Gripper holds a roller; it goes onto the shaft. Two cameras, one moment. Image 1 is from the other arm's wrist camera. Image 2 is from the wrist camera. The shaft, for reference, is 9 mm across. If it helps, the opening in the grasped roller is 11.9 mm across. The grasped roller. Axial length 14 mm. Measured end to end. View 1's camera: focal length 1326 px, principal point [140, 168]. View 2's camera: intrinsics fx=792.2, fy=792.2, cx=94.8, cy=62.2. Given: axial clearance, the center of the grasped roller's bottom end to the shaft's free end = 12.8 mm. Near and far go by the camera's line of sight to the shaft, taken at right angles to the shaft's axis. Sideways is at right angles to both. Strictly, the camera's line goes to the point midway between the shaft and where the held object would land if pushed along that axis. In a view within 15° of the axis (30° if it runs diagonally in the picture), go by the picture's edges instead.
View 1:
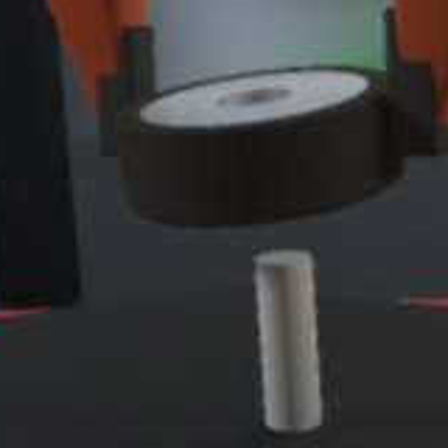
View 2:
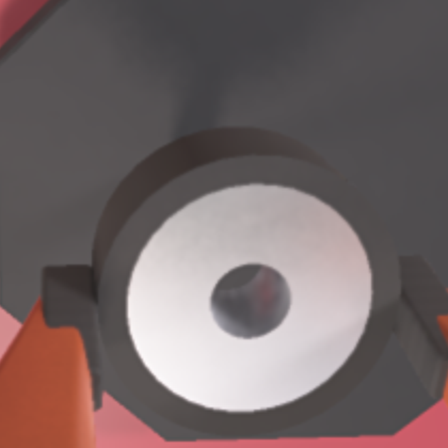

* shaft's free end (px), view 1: [283, 257]
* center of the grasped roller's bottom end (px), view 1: [265, 185]
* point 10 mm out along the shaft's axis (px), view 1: [279, 197]
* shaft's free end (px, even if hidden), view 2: [210, 237]
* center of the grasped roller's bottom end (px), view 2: [227, 256]
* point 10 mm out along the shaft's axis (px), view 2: [221, 268]
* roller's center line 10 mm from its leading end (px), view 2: [243, 286]
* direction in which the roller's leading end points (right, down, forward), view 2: [-0.07, -0.21, 0.97]
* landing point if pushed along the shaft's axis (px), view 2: [213, 217]
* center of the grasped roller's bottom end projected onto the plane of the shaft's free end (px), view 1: [270, 263]
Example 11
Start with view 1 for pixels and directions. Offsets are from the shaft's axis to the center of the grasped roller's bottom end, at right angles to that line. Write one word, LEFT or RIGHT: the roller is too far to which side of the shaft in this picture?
LEFT
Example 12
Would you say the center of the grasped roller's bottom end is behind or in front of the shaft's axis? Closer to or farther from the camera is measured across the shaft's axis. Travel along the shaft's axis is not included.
in front
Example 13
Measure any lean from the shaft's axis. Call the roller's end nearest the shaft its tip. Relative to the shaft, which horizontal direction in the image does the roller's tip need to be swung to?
Left
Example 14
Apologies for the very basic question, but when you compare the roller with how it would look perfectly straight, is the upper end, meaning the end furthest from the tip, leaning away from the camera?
No
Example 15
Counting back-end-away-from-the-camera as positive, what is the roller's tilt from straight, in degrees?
-4.4 degrees
